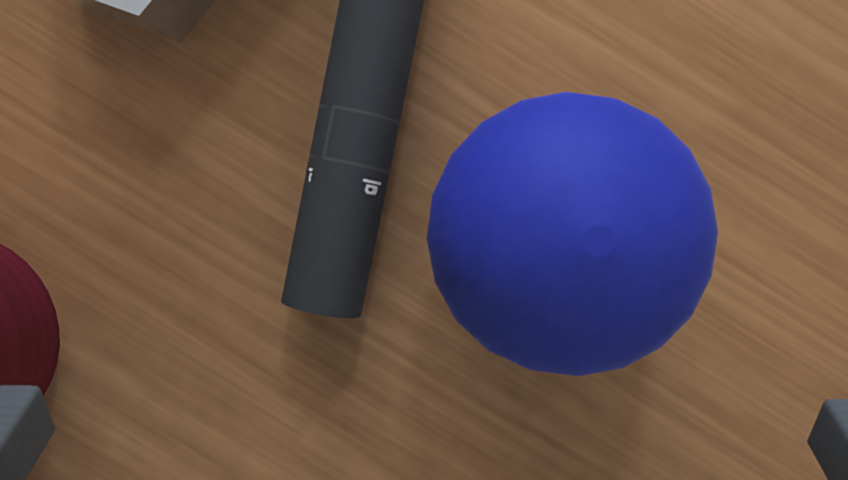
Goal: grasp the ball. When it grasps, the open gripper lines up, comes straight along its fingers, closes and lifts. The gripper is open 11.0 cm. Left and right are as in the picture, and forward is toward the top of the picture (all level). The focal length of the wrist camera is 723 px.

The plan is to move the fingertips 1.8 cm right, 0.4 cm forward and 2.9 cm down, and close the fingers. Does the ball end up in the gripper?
No.
